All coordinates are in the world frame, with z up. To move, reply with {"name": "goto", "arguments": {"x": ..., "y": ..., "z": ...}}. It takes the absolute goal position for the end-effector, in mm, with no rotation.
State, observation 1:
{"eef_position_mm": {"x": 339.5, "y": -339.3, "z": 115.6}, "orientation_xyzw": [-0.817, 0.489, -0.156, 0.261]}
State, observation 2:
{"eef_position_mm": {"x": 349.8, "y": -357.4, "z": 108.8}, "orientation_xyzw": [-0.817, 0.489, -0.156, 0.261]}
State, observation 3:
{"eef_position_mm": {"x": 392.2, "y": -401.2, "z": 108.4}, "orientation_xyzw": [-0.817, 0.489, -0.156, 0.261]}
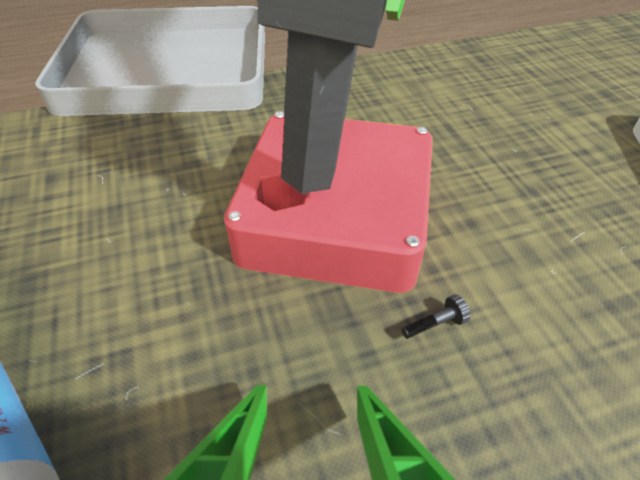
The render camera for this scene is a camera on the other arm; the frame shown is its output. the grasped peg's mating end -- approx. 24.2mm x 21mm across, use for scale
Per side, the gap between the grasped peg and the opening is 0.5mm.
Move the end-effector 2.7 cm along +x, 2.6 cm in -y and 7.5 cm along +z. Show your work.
Now at {"x": 392.2, "y": -401.2, "z": 108.4}
Move by {"x": 27.0, "y": -26.0, "z": 75.0}
x: 392.2 + 27.0 = 419.2
y: -401.2 - 26.0 = -427.2
z: 108.4 + 75.0 = 183.4
Final answer: {"name": "goto", "arguments": {"x": 419.2, "y": -427.2, "z": 183.4}}

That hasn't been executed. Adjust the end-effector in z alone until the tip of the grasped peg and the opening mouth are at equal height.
{"name": "goto", "arguments": {"x": 392.2, "y": -401.2, "z": 96.5}}
